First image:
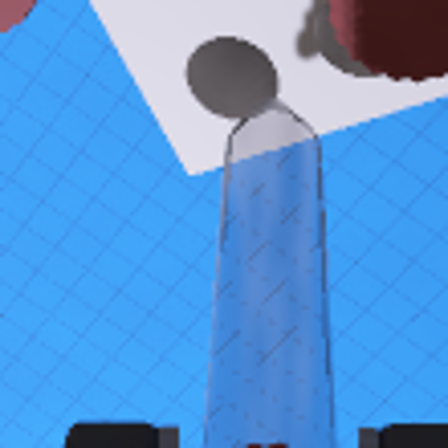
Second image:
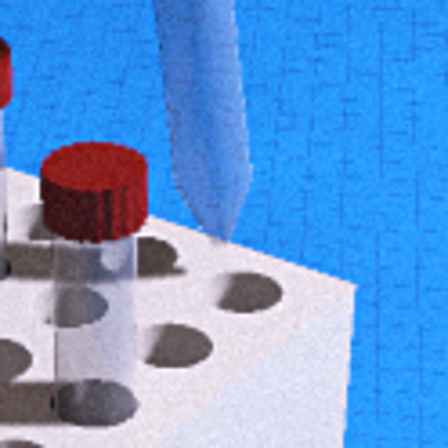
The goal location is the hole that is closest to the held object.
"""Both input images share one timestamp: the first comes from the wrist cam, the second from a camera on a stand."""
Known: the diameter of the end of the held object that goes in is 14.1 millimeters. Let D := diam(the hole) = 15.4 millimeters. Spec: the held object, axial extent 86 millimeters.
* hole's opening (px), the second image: (241, 291)
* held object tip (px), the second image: (220, 242)
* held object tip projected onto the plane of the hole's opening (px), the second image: (219, 272)

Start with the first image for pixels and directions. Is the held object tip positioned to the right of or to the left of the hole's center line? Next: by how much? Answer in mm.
7.7 mm right

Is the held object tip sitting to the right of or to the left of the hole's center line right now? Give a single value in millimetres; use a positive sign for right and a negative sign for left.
7.7
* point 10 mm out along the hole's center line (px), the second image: (243, 246)
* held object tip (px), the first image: (273, 107)

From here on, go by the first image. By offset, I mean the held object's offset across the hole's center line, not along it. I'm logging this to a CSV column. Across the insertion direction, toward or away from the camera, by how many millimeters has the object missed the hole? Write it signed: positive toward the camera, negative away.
2.5

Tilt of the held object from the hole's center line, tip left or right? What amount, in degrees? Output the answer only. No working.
9° left
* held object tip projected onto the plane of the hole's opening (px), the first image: (281, 84)
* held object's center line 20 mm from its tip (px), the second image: (209, 144)
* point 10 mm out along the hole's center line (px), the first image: (217, 113)
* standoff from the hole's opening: 6.6 mm
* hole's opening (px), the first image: (232, 78)
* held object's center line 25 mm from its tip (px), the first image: (272, 204)

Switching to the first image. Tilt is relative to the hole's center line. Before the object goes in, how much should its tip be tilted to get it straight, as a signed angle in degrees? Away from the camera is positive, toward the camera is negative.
-6°

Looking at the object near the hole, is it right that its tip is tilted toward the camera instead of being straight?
No
